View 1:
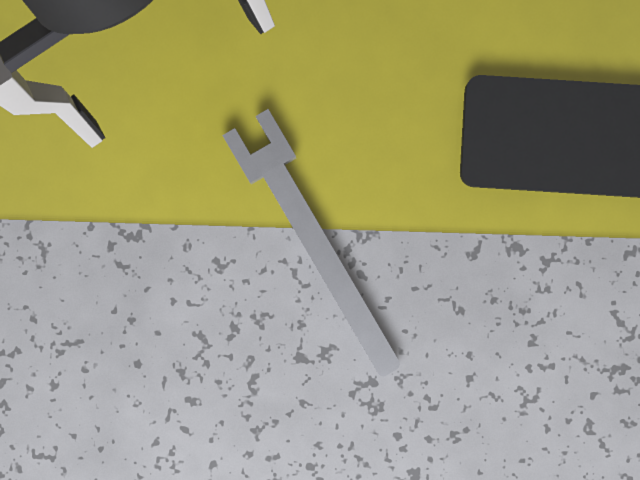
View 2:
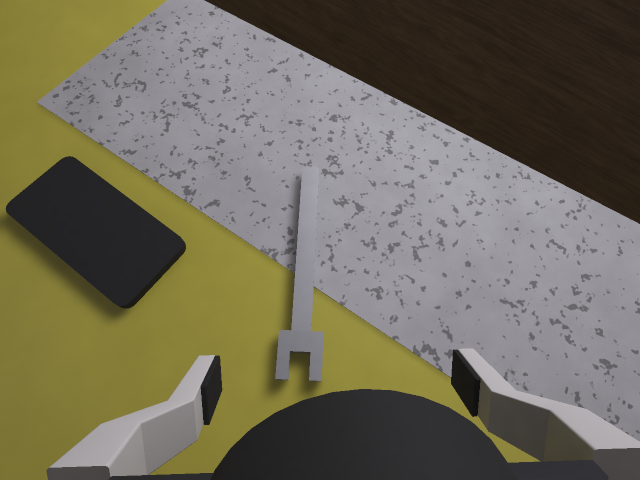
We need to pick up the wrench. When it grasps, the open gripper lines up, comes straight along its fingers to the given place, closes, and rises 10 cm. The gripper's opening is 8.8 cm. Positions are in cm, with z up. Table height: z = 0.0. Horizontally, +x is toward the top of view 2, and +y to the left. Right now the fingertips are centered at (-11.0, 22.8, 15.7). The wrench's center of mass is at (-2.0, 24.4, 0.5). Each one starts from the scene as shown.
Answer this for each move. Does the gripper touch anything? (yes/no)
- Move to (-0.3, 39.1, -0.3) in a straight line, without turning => yes
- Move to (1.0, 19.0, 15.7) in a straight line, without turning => no
